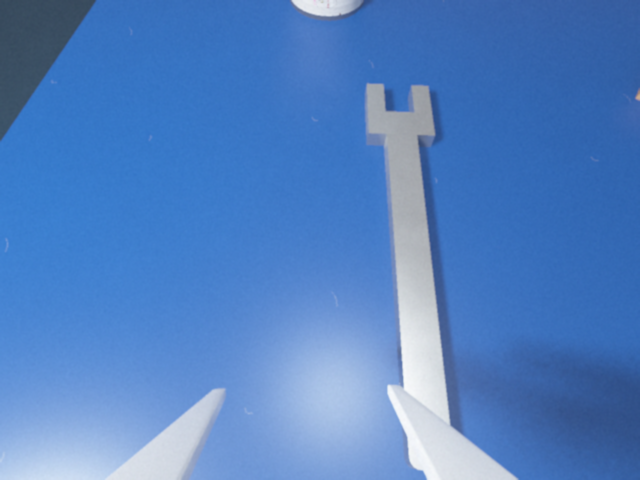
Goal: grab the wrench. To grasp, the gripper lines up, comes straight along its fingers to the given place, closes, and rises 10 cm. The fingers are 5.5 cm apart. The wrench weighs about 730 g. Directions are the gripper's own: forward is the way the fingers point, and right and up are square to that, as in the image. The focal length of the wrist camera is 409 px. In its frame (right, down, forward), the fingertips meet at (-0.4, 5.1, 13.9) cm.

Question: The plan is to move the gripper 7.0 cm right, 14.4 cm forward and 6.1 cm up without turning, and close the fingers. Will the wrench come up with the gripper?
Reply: Yes.

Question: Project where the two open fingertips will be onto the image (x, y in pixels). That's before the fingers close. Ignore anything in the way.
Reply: (367, 216) and (447, 215)

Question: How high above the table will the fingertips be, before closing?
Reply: 0.7 cm
